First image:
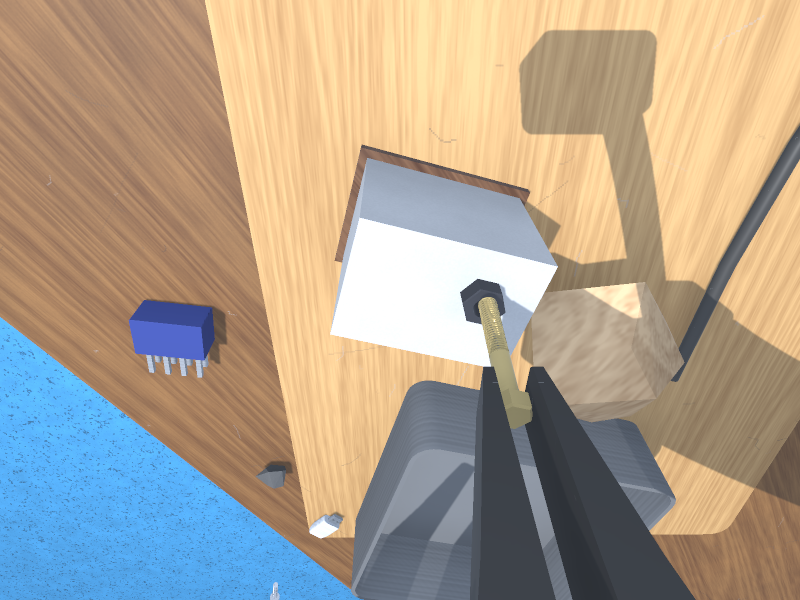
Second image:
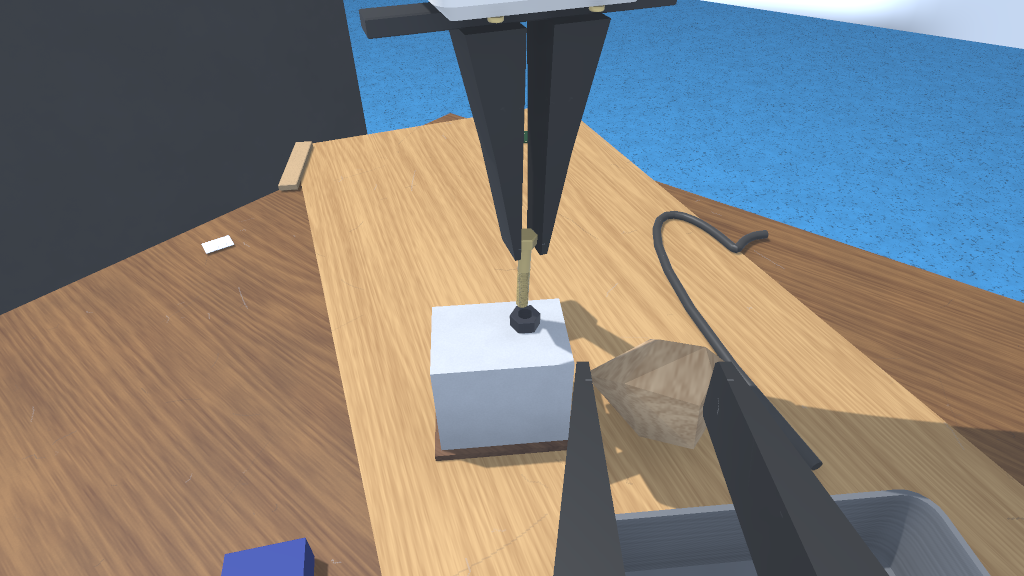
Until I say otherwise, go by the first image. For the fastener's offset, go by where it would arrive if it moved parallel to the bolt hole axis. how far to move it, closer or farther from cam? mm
farther, 3.9 mm
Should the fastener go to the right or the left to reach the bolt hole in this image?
The left
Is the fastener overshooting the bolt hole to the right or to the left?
right
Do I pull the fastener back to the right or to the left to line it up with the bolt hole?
left
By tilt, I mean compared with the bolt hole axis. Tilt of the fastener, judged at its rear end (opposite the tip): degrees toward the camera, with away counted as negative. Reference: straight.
-6°
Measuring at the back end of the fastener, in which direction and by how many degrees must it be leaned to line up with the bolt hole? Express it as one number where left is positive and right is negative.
-2°
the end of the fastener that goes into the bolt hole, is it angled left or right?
right
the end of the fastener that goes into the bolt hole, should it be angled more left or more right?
left
